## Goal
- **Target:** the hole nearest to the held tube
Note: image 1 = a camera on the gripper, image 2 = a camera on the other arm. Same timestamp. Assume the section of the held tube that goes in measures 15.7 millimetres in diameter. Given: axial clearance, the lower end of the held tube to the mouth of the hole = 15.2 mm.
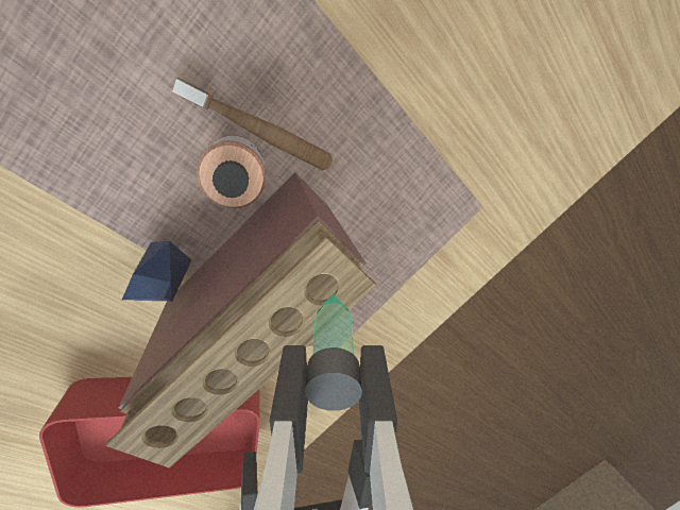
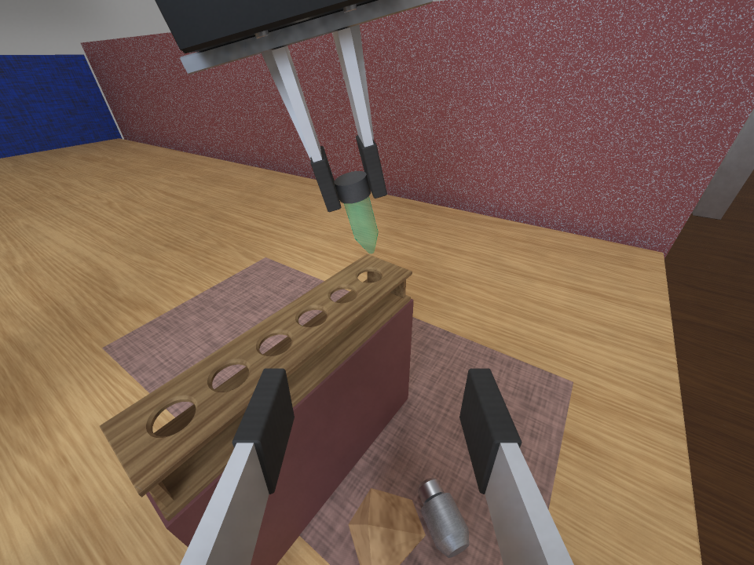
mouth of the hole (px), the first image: (322, 289)
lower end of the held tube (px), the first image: (333, 298)
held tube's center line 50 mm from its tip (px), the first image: (333, 386)
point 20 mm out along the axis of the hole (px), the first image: (330, 311)
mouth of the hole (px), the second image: (369, 274)
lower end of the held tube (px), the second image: (371, 252)
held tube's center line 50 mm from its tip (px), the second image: (351, 181)
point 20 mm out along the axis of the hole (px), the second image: (368, 249)
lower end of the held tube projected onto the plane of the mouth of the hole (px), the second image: (372, 271)
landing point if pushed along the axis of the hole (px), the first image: (327, 282)
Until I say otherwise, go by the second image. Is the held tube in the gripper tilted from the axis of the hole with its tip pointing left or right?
right
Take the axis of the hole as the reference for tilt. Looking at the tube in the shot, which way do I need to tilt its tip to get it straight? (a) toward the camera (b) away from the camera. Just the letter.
a
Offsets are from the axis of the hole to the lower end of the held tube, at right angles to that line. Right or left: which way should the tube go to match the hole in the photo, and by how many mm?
Left, 1.8 mm
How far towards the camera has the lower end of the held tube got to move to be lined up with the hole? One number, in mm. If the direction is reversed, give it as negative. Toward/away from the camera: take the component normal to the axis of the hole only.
4.2
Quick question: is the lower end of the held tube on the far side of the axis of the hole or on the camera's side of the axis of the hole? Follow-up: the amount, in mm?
far side, 4.2 mm
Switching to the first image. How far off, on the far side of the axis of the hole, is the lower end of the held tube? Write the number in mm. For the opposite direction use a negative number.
-3.1
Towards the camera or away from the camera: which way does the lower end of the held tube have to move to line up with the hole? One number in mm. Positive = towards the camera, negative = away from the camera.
-3.1
